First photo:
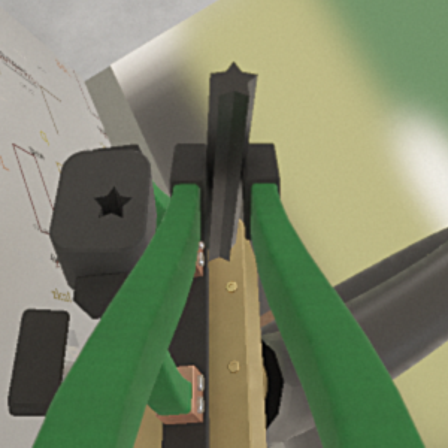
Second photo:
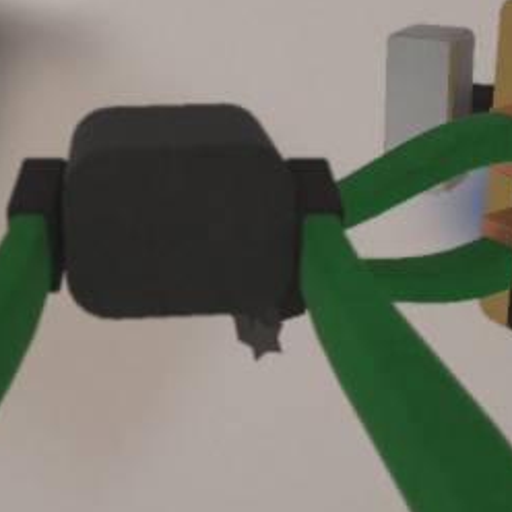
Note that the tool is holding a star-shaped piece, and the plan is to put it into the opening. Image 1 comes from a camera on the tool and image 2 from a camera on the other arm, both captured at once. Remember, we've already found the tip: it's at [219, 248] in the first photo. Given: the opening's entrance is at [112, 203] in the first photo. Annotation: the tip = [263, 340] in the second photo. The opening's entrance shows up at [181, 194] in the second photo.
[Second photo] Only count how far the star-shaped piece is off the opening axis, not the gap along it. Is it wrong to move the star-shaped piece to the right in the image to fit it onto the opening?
Yes
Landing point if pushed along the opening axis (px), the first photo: [219, 252]
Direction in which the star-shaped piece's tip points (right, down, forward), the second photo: [0.03, 0.19, -0.98]

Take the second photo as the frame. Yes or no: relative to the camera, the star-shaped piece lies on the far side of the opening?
Yes

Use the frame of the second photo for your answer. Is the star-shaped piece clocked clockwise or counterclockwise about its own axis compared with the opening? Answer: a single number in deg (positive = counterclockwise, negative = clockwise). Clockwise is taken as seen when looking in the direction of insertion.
0.0
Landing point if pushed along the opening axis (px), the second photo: [265, 345]
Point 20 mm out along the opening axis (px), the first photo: [103, 163]
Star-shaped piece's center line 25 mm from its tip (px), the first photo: [223, 202]

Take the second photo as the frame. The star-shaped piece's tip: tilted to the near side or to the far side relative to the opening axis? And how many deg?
2.2 degrees to the near side

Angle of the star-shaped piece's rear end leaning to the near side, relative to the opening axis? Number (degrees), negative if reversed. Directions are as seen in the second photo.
-2.2
